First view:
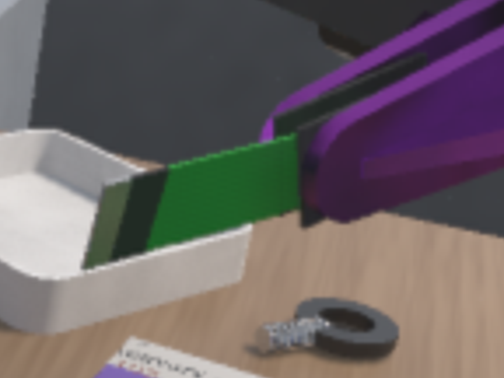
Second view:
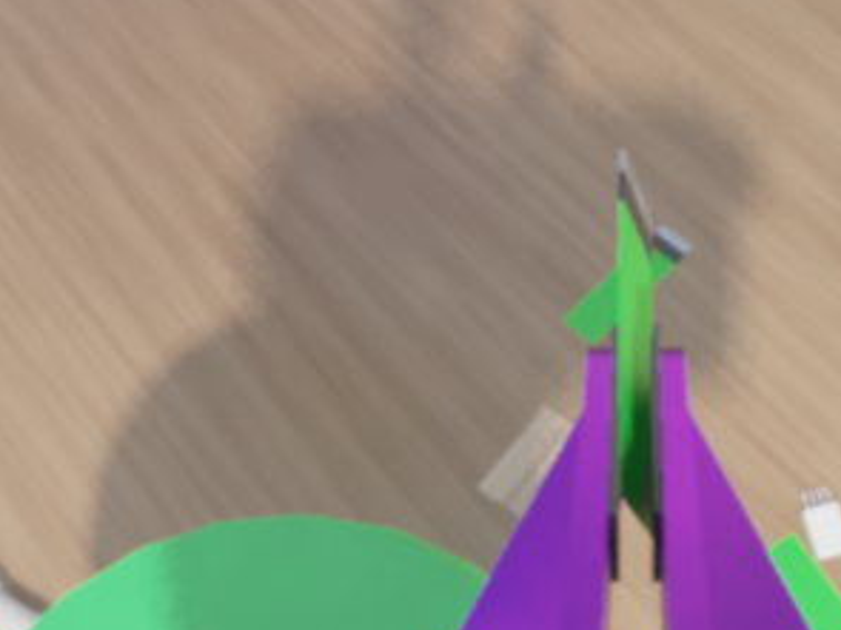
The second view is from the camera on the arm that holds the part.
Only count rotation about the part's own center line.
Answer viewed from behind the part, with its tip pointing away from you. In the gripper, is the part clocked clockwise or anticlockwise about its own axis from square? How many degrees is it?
anticlockwise, 16 degrees

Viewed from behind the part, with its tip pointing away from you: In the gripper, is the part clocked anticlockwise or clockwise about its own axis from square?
anticlockwise

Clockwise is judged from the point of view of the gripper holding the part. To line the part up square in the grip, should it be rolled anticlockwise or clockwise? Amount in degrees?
clockwise, 16 degrees
